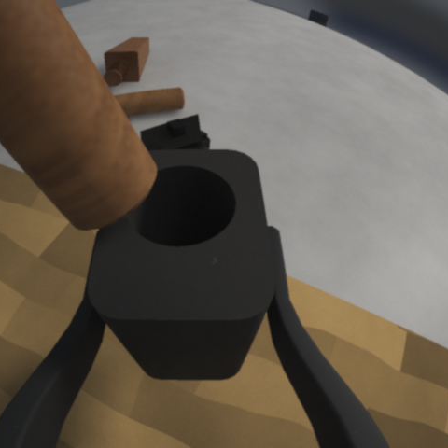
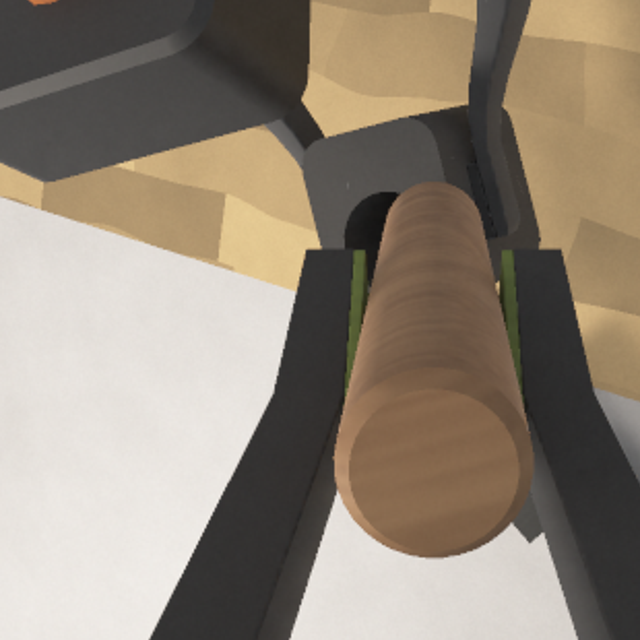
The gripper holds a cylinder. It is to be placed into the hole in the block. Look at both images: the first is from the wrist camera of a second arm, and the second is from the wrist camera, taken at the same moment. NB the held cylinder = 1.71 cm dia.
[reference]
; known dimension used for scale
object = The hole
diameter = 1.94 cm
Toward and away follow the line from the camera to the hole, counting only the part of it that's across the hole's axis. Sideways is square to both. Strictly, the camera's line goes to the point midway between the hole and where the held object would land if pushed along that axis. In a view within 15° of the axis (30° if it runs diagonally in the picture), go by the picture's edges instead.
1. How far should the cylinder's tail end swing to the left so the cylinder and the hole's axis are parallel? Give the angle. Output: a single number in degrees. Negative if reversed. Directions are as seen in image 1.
-19

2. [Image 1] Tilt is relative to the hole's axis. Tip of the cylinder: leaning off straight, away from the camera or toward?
Toward

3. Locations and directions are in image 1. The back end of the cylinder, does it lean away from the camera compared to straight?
Yes

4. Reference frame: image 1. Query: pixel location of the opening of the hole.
(180, 201)

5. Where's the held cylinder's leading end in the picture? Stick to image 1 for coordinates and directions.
(115, 196)

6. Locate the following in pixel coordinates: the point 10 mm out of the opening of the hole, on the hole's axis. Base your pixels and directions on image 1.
(177, 157)

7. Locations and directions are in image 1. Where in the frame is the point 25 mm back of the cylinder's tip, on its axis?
(26, 75)

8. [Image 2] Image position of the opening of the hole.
(390, 243)

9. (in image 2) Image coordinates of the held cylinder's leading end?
(433, 227)

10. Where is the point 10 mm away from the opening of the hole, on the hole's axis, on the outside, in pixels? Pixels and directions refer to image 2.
(367, 254)

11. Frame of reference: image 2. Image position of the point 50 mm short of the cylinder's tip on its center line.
(433, 308)

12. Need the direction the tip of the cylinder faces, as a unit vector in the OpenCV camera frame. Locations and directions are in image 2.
[0.00, -0.12, 0.99]

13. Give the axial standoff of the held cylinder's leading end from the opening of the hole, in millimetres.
3 mm

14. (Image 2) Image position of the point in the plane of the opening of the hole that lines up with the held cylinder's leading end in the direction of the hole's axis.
(440, 224)

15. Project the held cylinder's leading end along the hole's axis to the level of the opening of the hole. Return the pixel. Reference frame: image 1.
(119, 209)

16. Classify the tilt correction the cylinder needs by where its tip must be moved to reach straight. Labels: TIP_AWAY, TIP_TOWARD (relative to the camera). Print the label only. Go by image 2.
TIP_TOWARD

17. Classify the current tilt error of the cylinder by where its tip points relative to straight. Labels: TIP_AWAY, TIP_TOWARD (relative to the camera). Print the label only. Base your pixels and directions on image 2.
TIP_AWAY
